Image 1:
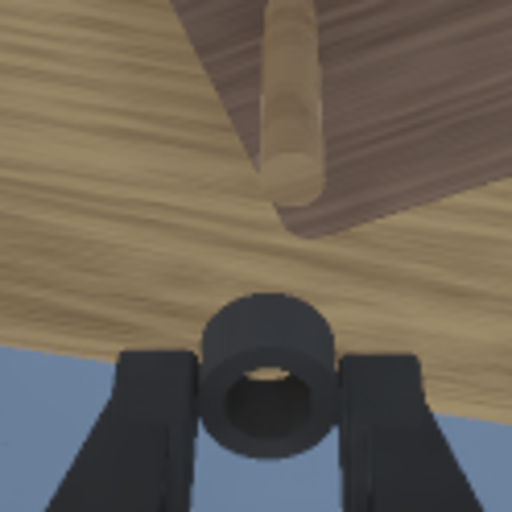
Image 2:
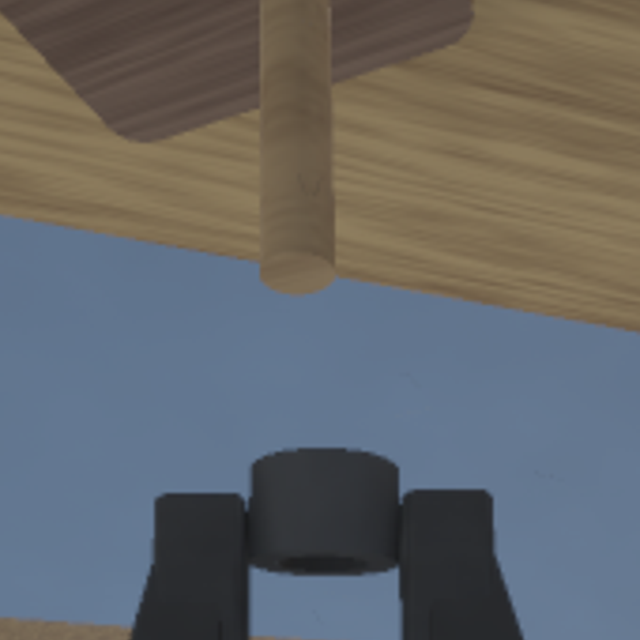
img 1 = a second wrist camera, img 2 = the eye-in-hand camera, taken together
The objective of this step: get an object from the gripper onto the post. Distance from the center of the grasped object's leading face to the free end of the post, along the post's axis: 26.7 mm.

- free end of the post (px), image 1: [291, 180]
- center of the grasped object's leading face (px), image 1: [267, 346]
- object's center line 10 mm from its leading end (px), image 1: [269, 402]
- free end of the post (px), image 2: [297, 274]
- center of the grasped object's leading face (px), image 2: [324, 468]
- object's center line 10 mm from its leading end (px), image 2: [323, 560]
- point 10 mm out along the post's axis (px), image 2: [298, 351]
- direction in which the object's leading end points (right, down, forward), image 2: [0.01, -0.99, 0.16]
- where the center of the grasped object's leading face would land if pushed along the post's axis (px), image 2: [321, 248]
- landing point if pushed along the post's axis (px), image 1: [270, 212]
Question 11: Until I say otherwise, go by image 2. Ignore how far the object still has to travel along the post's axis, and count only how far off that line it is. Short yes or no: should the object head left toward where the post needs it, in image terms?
Yes
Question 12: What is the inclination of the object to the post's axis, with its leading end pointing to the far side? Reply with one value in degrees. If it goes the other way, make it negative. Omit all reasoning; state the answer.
-6
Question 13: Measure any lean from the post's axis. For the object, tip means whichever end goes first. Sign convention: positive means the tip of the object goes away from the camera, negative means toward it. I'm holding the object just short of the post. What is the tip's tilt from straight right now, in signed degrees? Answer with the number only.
-6
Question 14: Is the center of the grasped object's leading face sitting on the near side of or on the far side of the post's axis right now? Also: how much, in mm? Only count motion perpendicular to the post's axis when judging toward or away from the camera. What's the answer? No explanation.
near side, 6 mm
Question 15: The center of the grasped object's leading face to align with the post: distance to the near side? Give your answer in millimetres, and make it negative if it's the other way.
-6
